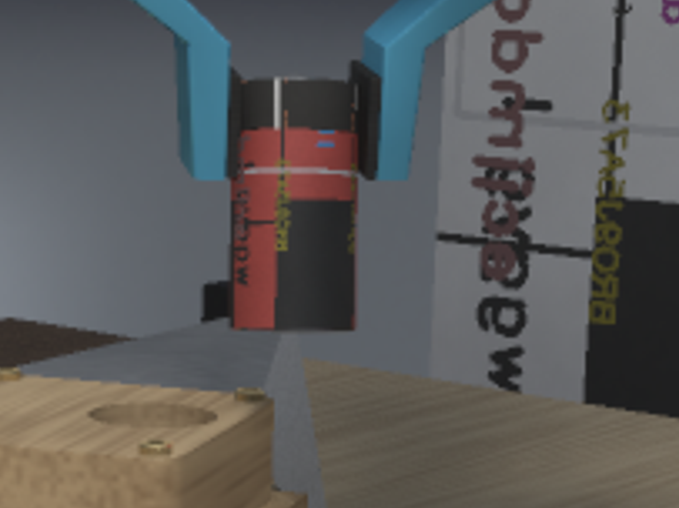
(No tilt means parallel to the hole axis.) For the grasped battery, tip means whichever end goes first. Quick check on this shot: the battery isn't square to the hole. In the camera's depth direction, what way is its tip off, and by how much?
Toward the camera, 10°
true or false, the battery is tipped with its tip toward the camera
true
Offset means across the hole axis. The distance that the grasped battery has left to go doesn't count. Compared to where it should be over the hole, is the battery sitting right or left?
right
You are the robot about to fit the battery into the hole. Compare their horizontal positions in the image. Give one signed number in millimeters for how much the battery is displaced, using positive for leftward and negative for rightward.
-28.4 mm
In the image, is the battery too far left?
No
